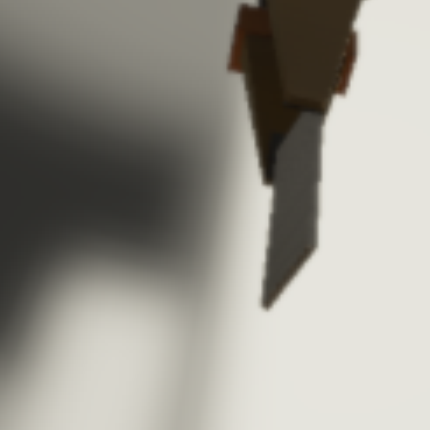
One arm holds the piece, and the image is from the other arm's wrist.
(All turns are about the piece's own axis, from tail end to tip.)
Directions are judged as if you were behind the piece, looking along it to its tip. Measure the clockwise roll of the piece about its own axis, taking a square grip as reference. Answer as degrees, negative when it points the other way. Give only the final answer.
-16
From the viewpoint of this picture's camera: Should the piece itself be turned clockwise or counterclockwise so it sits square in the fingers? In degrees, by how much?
16 degrees counterclockwise
